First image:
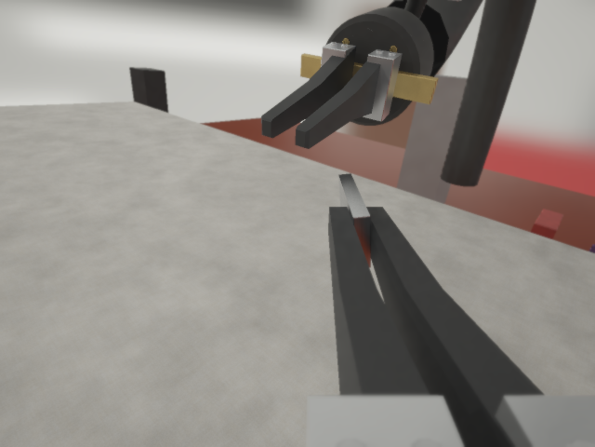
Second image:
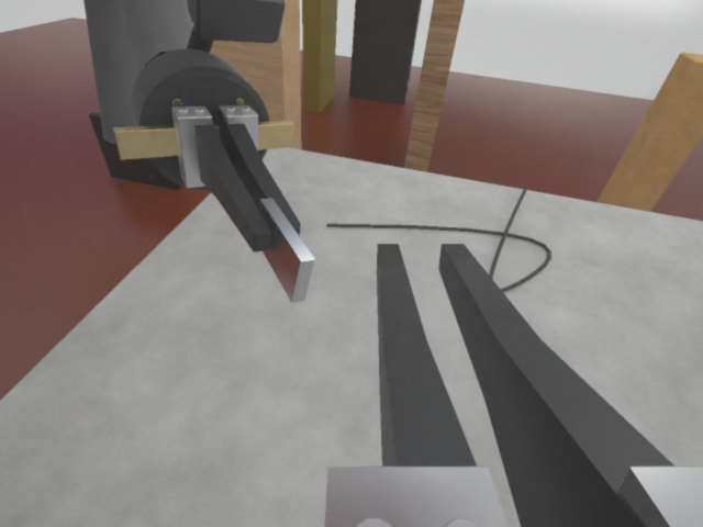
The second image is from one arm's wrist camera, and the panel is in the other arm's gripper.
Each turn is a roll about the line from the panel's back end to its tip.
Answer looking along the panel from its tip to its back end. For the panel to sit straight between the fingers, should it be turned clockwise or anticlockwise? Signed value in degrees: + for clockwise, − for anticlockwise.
-6.4
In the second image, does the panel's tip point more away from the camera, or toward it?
Toward
